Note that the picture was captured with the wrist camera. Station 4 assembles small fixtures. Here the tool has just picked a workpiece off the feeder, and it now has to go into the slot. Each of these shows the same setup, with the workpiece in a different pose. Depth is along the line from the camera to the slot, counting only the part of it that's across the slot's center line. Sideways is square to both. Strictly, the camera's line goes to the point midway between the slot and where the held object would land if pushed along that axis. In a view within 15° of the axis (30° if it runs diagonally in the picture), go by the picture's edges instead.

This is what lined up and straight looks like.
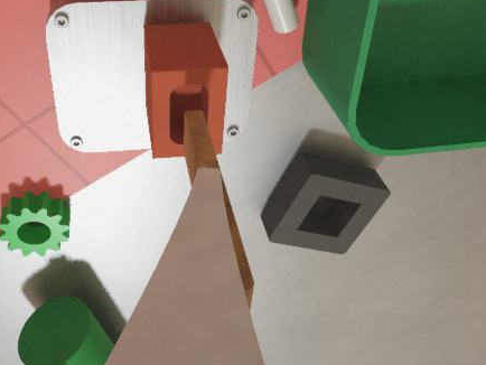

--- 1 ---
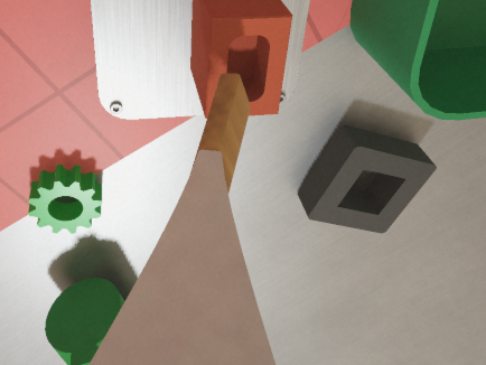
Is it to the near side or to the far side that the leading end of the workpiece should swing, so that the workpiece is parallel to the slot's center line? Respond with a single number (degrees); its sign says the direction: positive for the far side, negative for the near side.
14

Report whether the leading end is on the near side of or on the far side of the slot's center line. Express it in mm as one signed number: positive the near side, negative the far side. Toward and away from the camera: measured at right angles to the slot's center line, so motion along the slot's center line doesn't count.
2
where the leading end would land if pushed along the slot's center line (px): x=229, y=71

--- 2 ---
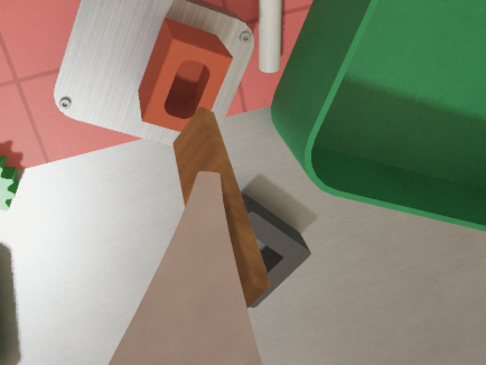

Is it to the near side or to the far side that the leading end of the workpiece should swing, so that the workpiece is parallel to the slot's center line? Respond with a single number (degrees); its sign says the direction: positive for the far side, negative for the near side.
10

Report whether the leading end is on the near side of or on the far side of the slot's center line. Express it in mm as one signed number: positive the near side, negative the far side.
2
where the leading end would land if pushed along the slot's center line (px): x=179, y=87

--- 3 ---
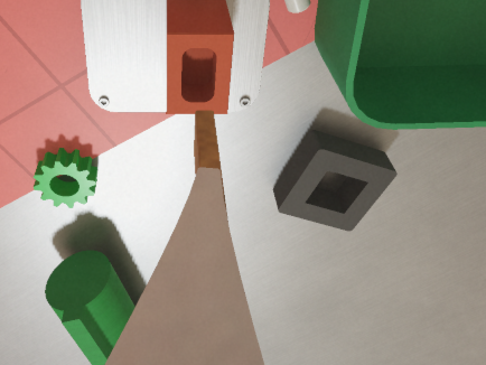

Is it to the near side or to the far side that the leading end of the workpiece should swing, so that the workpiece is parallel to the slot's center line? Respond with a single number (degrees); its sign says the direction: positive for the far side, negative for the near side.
0

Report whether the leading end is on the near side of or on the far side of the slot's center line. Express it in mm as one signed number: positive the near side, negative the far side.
0
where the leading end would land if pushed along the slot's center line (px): x=197, y=75

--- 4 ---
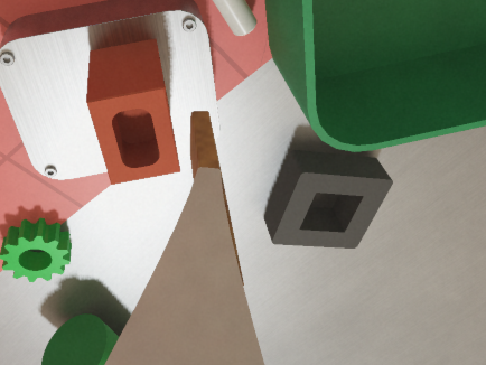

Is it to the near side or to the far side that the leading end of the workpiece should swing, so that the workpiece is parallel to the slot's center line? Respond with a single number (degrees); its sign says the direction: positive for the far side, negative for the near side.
-1

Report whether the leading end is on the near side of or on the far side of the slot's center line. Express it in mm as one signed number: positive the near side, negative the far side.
2
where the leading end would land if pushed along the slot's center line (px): x=197, y=124
